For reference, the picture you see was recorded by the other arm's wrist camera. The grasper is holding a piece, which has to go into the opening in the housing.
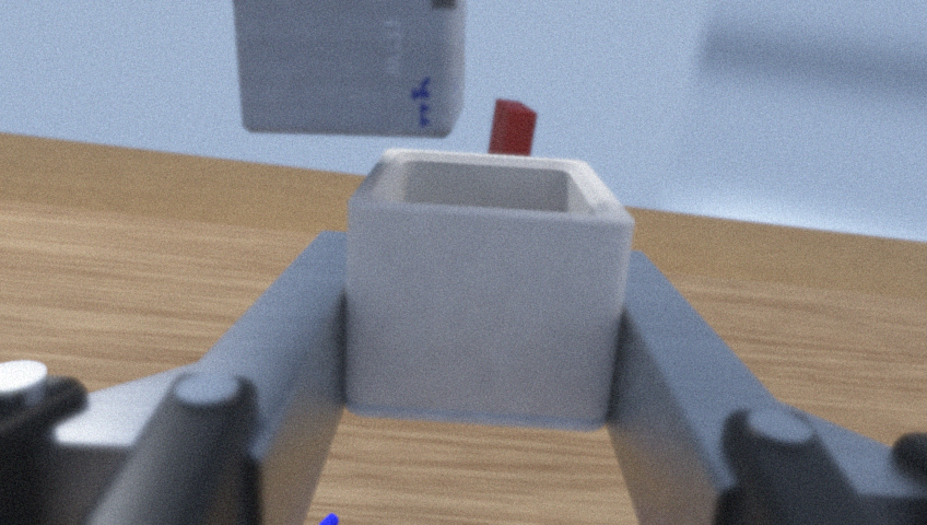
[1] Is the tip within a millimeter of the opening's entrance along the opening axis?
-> no
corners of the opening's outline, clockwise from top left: [404, 152], [568, 162], [603, 212], [378, 198]
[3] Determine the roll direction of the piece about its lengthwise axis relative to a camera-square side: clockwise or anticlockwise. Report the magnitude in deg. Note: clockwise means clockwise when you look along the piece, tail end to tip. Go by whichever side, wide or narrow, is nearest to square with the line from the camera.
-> 10° clockwise
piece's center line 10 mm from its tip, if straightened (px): [369, 44]
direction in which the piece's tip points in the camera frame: [-0.02, 0.95, 0.31]
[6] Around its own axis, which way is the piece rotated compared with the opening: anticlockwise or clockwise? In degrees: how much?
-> 2° clockwise
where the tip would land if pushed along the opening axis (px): [366, 171]
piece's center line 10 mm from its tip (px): [366, 44]
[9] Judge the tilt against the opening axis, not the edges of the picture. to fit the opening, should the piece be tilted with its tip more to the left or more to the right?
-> left
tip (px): [367, 120]
